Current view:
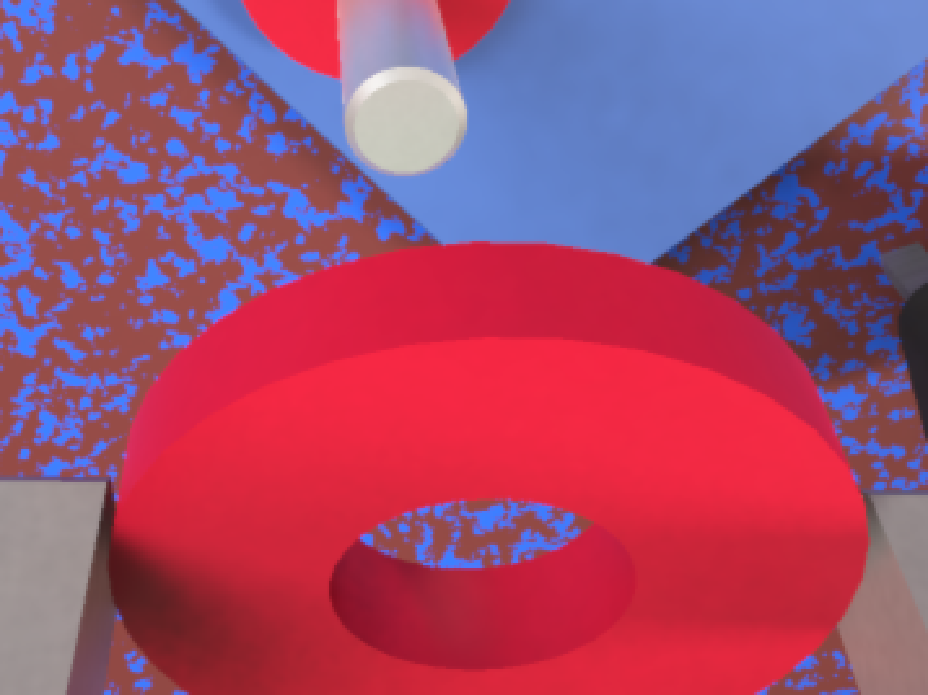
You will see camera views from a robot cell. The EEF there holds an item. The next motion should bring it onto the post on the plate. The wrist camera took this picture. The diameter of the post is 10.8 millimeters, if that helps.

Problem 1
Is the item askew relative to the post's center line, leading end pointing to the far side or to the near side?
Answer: near side
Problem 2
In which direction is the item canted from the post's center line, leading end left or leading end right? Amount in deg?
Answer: 3° right
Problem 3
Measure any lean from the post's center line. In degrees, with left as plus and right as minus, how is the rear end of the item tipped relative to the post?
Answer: +3°
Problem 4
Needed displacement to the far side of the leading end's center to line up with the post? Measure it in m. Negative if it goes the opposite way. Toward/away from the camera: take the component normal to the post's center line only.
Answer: 0.0017
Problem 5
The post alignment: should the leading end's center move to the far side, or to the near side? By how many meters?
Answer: 0.0017 m to the far side
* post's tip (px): [406, 127]
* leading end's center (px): [471, 488]
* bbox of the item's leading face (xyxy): [126, 238, 824, 666]
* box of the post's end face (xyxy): [354, 80, 458, 172]
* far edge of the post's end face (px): [413, 172]
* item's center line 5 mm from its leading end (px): [480, 577]
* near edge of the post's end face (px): [398, 80]
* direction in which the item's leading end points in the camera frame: [0.01, -0.59, 0.81]
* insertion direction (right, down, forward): [-0.01, -0.42, 0.91]
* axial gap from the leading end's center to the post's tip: 0.0445 m
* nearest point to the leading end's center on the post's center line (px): [469, 513]
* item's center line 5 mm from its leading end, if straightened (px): [484, 564]
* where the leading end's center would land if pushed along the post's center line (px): [406, 109]
